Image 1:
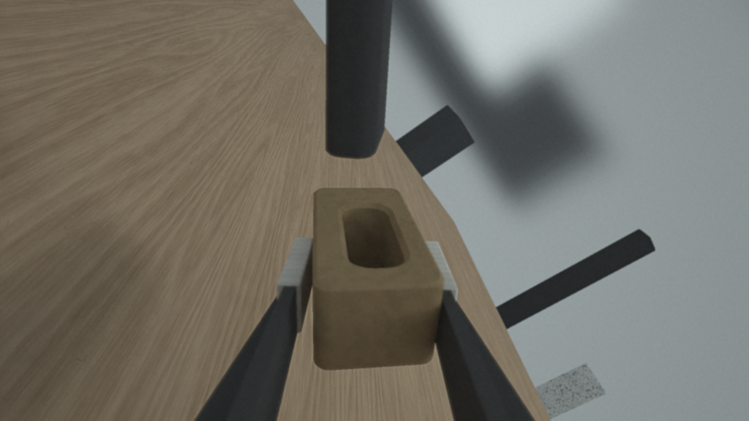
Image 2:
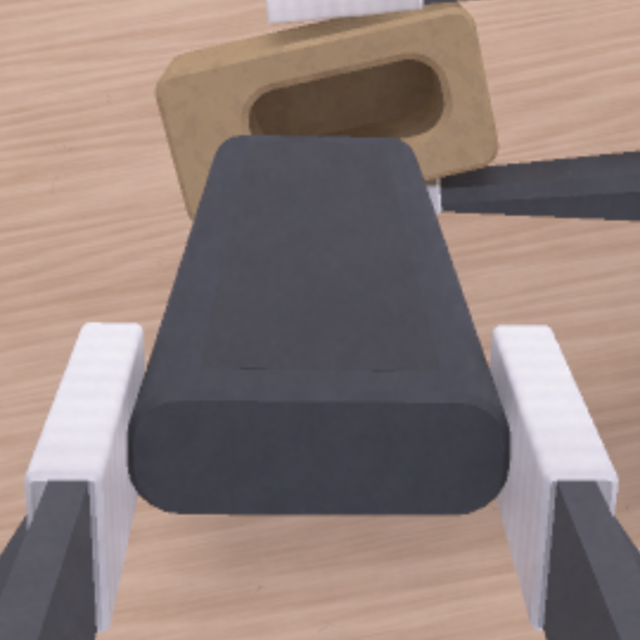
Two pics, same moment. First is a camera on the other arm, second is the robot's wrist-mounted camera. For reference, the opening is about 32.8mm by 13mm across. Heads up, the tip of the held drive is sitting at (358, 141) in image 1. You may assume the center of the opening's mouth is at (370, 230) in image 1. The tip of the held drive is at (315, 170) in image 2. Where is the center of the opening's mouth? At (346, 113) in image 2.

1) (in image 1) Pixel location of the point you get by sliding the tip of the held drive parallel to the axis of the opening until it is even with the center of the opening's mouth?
(355, 219)
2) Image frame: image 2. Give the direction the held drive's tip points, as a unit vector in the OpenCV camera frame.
[-0.04, -0.30, 0.95]
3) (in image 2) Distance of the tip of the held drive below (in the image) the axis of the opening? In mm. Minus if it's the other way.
4.6
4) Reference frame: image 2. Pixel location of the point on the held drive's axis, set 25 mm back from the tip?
(316, 215)
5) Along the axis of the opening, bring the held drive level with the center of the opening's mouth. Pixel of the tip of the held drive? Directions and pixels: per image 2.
(315, 141)
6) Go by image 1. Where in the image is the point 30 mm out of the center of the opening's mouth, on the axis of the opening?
(377, 109)
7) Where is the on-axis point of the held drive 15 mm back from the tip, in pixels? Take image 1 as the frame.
(360, 76)
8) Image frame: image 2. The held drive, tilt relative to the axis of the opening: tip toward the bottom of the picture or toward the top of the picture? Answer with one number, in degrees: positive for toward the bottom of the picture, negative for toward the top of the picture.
-0.1
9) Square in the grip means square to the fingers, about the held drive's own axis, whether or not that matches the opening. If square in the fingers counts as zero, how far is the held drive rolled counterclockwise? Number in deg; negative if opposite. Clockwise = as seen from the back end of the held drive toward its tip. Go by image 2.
0.0
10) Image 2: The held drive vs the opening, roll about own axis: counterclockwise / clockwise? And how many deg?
clockwise, 13.9°
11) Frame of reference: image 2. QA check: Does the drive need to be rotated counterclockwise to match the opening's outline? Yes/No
Yes
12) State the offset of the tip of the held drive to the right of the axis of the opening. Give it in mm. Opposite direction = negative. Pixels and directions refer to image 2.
-5.3
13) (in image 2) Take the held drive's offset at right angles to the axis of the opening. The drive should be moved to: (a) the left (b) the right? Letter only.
b
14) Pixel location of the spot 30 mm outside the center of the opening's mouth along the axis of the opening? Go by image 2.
(352, 153)
